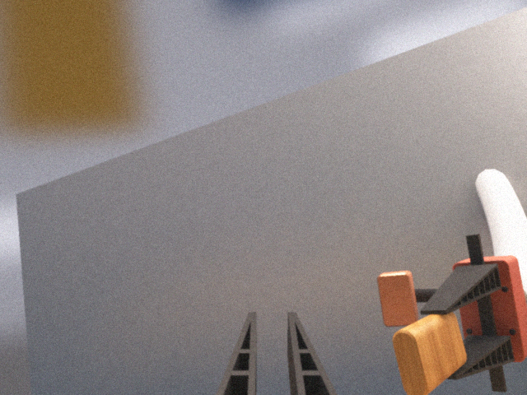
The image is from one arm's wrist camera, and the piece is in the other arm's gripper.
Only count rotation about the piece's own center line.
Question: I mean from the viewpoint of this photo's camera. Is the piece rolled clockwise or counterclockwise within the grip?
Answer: counterclockwise

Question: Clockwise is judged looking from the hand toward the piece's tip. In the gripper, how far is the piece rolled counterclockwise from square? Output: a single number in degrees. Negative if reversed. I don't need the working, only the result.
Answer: -6

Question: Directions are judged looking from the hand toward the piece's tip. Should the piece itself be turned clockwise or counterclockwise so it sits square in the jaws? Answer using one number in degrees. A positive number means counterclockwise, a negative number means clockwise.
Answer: 6

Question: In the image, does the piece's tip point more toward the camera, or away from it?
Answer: toward
